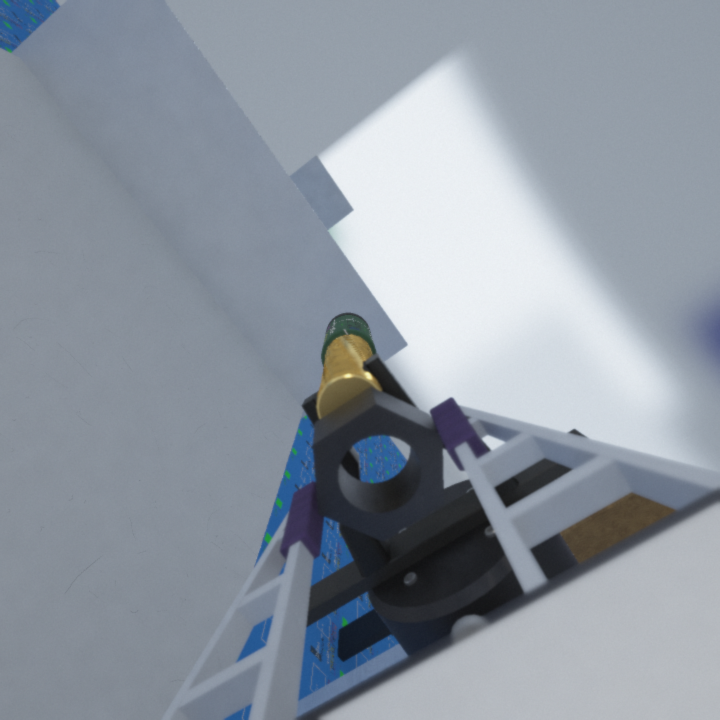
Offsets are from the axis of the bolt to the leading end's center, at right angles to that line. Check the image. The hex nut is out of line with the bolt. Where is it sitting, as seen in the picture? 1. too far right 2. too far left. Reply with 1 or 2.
1
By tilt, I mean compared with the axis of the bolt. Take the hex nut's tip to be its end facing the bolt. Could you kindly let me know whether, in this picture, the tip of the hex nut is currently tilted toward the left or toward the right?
The tip is tilted toward the left.
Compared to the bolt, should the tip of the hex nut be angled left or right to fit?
Right.
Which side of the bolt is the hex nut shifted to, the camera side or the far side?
The far side, 14.3 mm.
